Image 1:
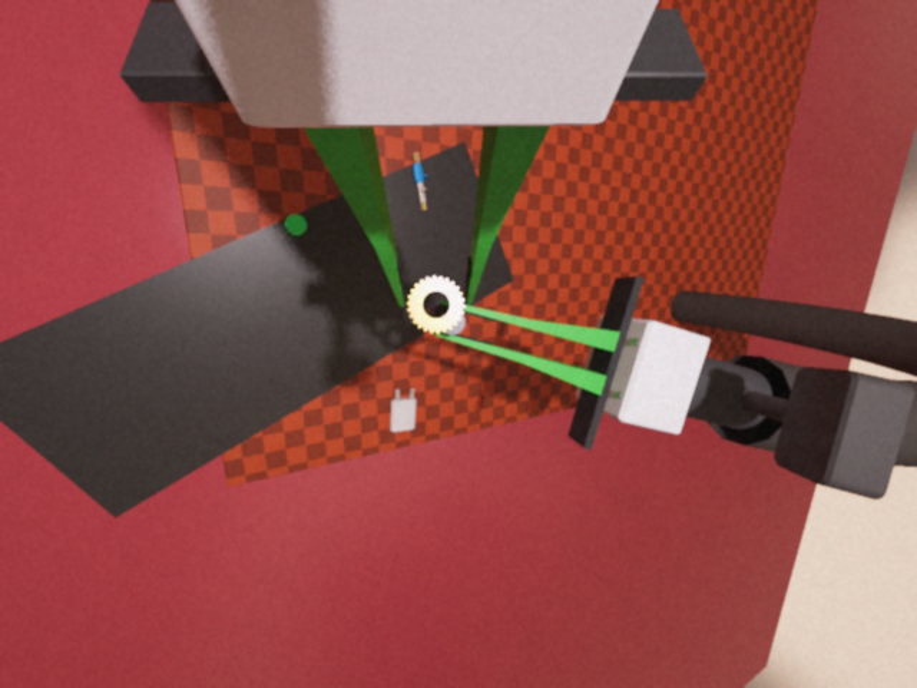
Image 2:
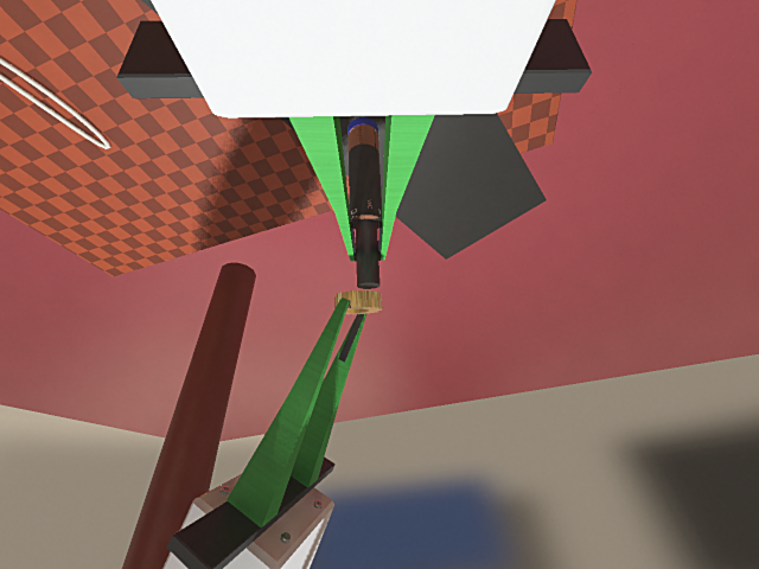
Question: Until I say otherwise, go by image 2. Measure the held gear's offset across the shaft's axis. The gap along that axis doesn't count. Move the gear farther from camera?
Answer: No
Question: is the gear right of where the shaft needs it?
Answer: no
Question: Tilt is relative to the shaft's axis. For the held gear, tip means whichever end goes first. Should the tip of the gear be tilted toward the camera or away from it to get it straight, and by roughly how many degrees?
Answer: Away from the camera, 3°
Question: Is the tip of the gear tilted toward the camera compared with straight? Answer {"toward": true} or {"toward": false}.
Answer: {"toward": true}
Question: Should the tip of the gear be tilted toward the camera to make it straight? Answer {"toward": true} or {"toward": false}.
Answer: {"toward": false}
